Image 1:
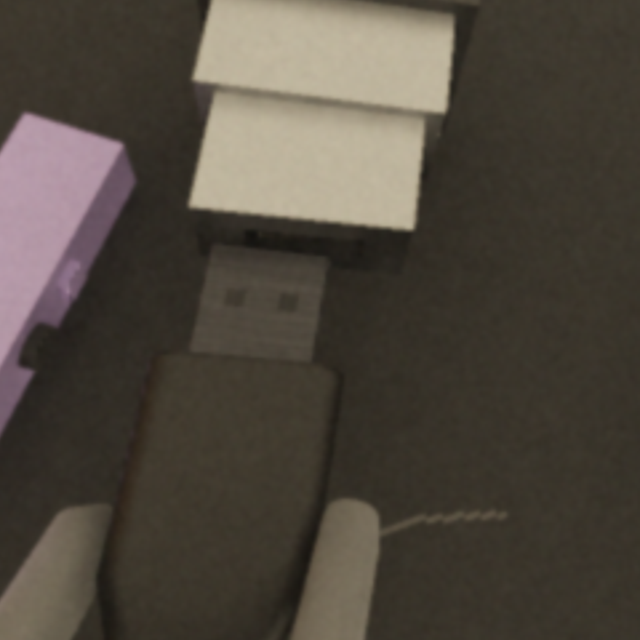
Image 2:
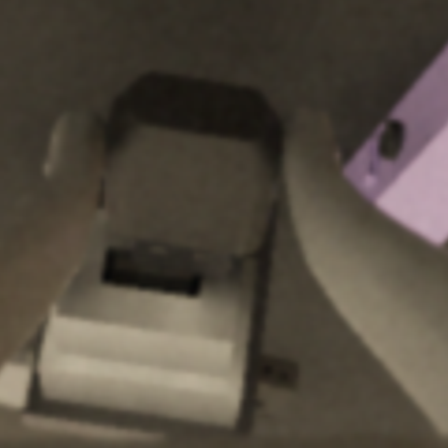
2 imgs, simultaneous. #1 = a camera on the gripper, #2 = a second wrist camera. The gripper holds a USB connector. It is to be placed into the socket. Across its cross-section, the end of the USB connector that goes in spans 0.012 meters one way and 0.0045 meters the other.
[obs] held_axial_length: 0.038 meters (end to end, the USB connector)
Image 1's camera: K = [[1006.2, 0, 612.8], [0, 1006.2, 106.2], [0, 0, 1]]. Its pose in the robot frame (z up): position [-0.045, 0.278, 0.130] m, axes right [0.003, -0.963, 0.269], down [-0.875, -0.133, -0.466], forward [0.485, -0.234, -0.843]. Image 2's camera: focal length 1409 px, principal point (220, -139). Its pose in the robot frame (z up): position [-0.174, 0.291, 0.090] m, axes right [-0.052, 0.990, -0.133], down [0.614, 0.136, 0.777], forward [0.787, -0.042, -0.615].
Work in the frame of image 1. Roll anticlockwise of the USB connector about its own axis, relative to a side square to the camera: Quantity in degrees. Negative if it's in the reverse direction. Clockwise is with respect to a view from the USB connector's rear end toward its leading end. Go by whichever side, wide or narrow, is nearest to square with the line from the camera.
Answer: 4

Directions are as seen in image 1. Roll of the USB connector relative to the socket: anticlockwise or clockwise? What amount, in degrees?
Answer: 1° clockwise

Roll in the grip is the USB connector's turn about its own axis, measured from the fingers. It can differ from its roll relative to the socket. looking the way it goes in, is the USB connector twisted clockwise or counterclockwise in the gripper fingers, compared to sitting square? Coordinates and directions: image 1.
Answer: clockwise

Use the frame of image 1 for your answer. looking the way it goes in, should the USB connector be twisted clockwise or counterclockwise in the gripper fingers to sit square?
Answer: counterclockwise

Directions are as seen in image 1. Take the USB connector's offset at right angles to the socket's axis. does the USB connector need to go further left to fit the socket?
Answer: no

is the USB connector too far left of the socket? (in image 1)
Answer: yes

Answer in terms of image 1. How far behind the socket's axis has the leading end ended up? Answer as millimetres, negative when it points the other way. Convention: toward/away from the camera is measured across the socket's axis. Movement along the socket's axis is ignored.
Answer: 2.7

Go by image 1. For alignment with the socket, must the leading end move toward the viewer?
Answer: Yes

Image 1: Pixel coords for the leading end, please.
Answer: (272, 255)

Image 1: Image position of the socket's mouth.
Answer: (303, 243)

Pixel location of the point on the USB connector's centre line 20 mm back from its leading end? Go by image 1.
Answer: (234, 447)

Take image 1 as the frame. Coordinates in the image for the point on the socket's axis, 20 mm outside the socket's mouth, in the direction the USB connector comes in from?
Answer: (272, 436)

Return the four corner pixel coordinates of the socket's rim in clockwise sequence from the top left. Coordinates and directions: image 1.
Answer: (241, 228), (364, 240), (361, 256), (243, 245)

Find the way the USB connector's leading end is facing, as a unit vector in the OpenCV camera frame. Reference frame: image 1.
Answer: [0.02, -0.87, 0.48]

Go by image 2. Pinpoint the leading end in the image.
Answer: (181, 254)

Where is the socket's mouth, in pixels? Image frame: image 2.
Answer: (152, 272)

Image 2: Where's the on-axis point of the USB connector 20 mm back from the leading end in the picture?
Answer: (189, 183)

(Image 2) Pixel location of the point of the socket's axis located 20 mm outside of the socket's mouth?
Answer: (155, 204)

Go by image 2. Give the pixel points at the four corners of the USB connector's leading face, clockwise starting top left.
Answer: (136, 229), (231, 245), (226, 279), (130, 263)

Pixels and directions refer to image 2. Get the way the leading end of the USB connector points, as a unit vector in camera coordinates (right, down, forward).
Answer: [-0.07, 0.62, 0.78]

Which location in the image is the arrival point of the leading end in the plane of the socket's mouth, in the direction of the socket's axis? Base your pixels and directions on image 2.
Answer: (180, 256)

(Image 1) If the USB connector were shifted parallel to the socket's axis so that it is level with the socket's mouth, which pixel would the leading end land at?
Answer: (273, 248)
